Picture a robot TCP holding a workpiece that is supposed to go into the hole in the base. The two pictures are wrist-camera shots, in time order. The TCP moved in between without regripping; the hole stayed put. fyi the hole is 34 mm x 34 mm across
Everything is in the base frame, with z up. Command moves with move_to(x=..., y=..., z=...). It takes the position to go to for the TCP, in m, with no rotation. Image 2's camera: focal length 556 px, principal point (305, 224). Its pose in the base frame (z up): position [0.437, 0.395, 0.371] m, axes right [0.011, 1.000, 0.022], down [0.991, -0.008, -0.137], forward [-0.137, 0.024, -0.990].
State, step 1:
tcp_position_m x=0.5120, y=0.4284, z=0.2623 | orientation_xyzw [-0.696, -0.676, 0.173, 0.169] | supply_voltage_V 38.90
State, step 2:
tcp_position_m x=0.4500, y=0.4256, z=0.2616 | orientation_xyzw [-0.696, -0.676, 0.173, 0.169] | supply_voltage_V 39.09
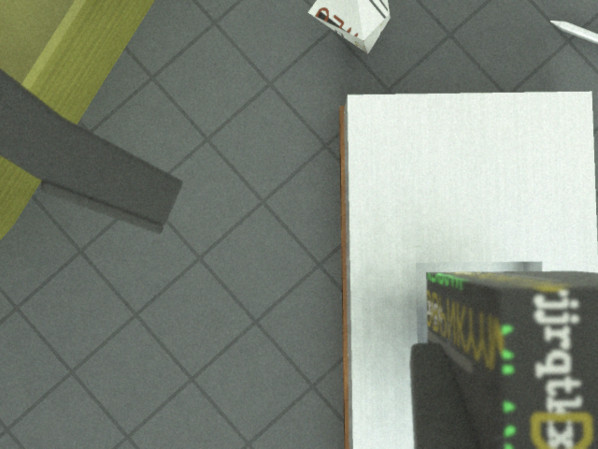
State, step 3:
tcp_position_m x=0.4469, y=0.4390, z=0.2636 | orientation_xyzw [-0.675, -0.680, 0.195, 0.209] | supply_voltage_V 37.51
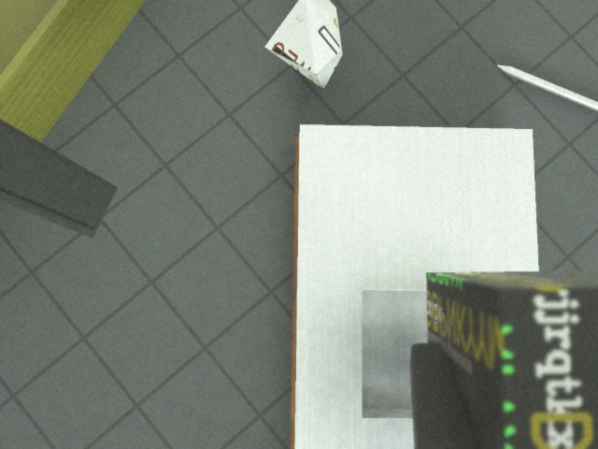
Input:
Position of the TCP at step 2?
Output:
x=0.4500, y=0.4256, z=0.2616

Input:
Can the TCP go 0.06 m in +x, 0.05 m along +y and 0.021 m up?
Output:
move_to(x=0.5069, y=0.4890, z=0.2846)
